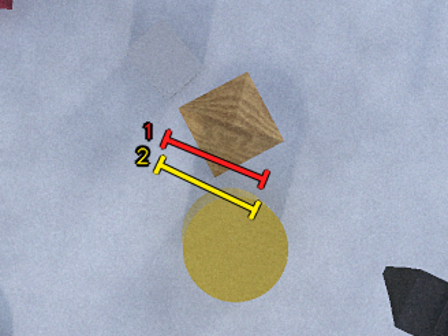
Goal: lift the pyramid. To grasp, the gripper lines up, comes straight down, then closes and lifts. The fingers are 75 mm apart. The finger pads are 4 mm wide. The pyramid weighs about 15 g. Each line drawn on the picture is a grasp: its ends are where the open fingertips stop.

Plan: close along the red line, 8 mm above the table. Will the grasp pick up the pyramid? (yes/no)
no
